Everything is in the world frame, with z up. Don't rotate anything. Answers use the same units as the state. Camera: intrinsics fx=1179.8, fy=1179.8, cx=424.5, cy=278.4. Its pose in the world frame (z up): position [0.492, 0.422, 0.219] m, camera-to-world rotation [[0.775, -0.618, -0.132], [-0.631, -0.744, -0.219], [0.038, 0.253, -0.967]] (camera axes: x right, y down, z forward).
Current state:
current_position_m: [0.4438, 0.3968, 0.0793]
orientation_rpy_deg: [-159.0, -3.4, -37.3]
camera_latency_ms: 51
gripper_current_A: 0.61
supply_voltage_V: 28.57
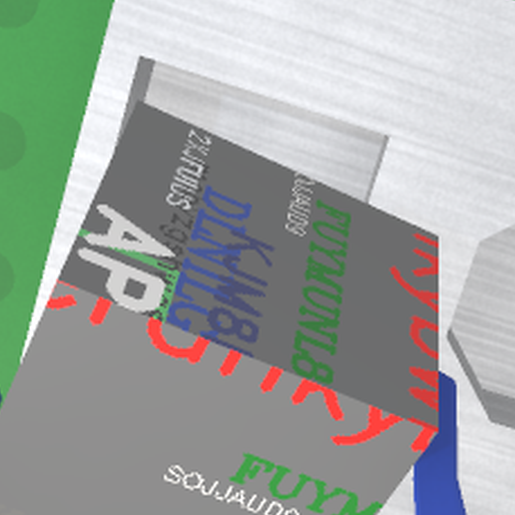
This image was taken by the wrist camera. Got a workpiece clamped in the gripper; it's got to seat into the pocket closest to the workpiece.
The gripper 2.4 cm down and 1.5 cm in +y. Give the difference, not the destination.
[0.0000, 0.0150, -0.0240]
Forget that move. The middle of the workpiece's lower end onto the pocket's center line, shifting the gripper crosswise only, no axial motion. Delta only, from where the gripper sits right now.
[-0.0026, 0.0043, 0.0000]
